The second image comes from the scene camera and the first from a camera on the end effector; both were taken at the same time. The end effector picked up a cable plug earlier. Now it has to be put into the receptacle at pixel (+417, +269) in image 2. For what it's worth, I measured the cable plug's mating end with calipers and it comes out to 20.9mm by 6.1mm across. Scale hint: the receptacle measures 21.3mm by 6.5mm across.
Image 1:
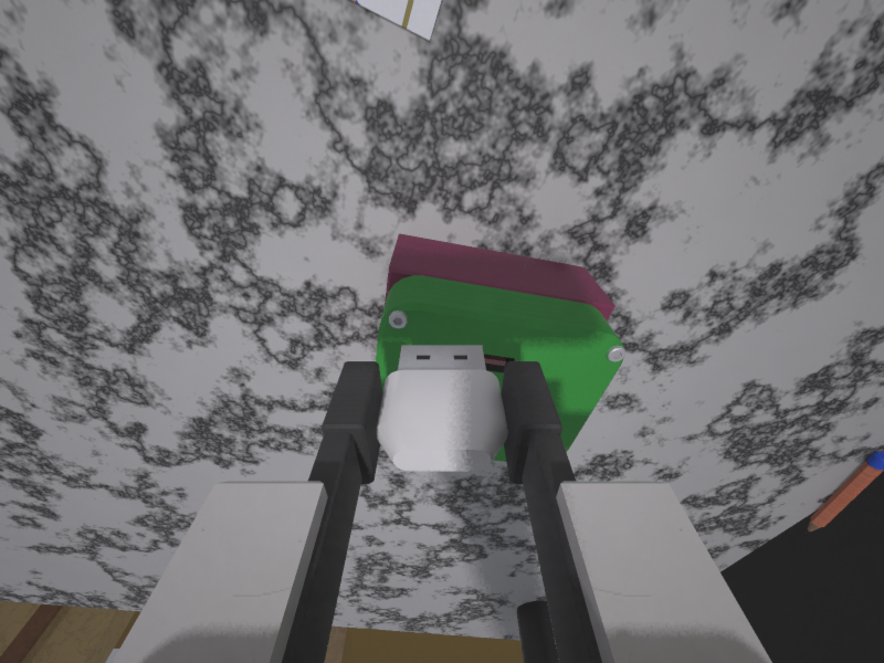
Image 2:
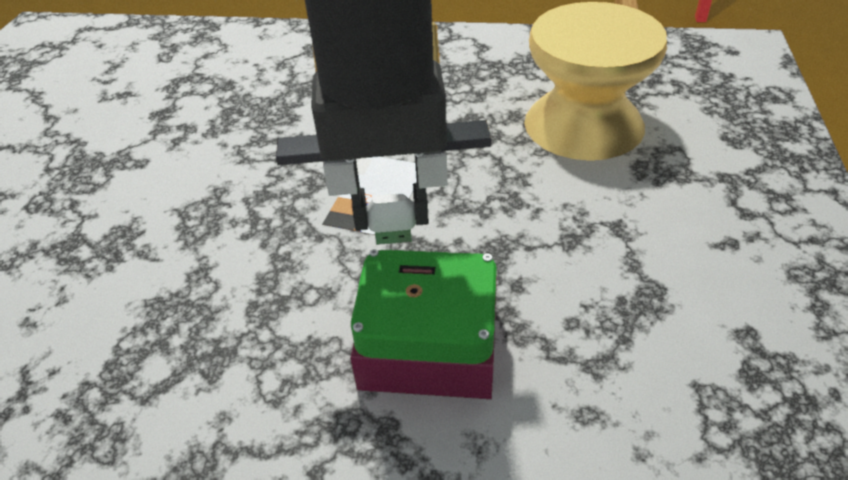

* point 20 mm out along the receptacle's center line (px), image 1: (486, 409)
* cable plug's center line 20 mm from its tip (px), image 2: (391, 214)
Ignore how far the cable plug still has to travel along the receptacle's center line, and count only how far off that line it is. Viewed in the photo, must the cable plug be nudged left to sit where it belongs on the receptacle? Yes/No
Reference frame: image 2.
No
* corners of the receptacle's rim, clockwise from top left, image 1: (449, 348), (515, 358), (509, 374), (445, 364)
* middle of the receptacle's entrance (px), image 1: (480, 361)
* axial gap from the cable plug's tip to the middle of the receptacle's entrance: 13 mm
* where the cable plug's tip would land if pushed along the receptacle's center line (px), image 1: (441, 326)
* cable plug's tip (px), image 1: (441, 353)
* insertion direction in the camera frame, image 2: [0.05, 0.70, 0.71]
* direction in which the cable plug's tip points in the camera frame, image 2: [0.05, 0.70, 0.71]
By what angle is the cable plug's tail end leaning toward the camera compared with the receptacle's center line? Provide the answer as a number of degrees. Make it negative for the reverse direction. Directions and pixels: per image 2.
0
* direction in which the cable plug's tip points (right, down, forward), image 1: [0.00, -0.57, 0.82]
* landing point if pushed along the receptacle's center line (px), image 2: (395, 255)
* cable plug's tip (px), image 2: (393, 240)
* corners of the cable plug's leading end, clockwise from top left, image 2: (375, 237), (411, 234), (412, 242), (376, 245)
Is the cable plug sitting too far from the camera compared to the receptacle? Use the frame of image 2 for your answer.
Yes
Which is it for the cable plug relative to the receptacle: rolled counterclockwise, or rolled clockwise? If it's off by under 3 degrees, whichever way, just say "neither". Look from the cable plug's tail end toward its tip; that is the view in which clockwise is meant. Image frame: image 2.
counterclockwise
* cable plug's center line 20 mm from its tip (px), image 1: (441, 410)
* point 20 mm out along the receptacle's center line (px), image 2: (415, 245)
